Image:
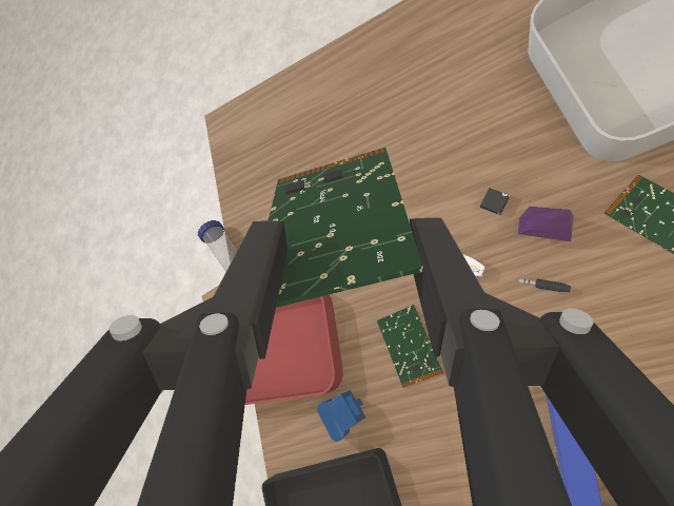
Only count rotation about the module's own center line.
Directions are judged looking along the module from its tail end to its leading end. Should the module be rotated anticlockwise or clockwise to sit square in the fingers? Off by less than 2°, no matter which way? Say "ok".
Clockwise
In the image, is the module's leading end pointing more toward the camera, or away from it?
Away
